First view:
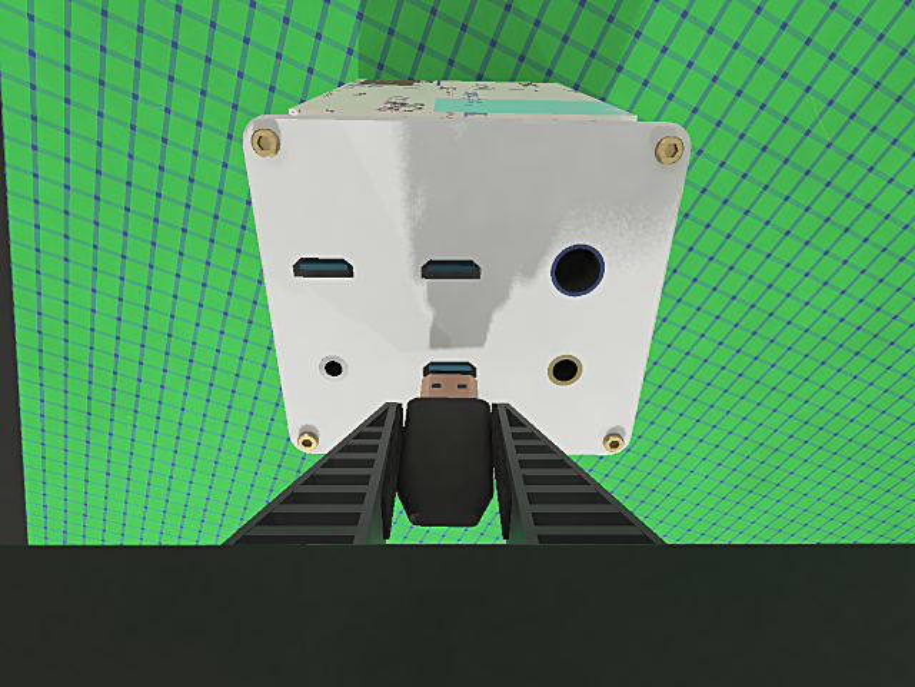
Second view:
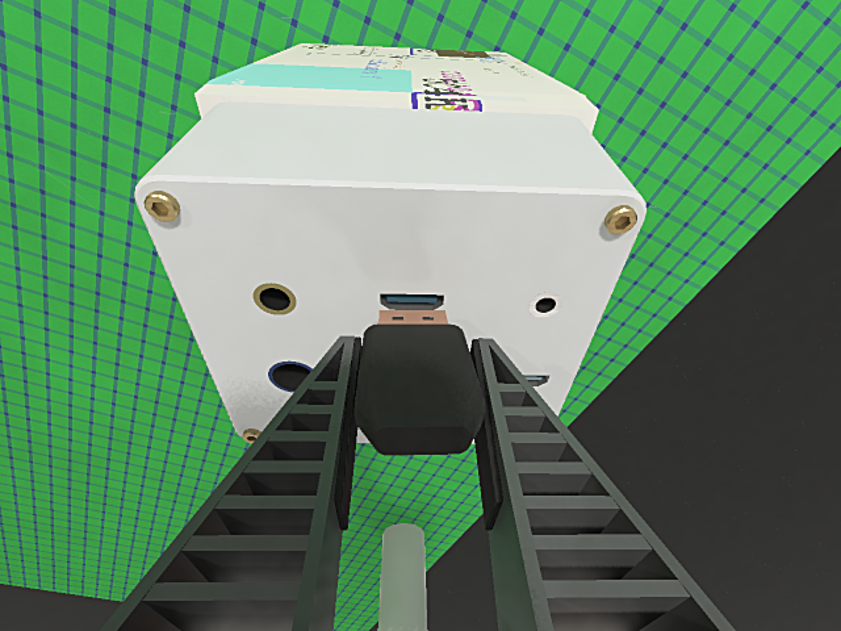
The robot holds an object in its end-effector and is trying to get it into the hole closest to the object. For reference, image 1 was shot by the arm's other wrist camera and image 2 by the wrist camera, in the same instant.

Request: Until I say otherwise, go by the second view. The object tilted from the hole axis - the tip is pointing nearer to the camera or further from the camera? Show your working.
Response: Tip at (412, 319)
30 mm back along its center line: (419, 406)
If it were straight, that would be at (412, 443)
The difference has a component of 30.0 px nearer to the camera
At about 3.53 px/mm, that's 30.0 / 3.53 = 8.5 mm
Its rear end leans asin(8.5 / 30) = 16° that way, so its tip points further from the camera
So: further

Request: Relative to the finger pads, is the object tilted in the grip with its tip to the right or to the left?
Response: left

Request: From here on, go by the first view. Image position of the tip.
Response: (449, 379)

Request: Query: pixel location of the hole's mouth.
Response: (449, 369)

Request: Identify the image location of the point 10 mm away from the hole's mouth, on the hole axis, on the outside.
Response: (449, 389)

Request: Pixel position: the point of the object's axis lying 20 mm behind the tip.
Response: (447, 445)

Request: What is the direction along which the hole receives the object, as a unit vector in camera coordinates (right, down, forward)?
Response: [-0.02, -0.43, 0.90]

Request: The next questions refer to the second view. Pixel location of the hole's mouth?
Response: (411, 302)

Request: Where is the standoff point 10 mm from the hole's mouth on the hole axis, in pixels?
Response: (412, 334)

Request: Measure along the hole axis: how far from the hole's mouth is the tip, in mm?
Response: 5.5 mm

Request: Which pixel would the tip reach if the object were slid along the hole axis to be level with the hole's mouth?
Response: (412, 302)

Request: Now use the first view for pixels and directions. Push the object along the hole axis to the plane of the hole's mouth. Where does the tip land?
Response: (449, 369)

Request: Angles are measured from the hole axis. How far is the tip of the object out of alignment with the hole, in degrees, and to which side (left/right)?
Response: 2 degrees, right
